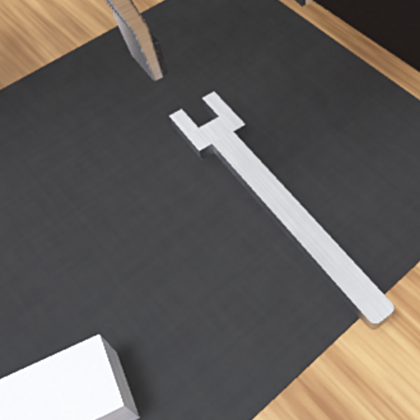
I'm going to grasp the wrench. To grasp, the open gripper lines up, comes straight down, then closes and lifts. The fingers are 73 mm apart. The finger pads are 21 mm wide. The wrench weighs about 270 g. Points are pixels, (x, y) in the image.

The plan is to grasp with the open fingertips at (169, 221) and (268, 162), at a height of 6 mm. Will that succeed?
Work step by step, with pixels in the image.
Way in: clear.
The fingers overlap it by 3 mm from their tips.
Width at the pads: 19 mm
Once gripped, the pads press on it head-on.
Weight: about 270 g
Center of mass: (269, 192), 19 mm horizontally from the middle of where it's gripped
The pads can hold that.
Answer: Yes
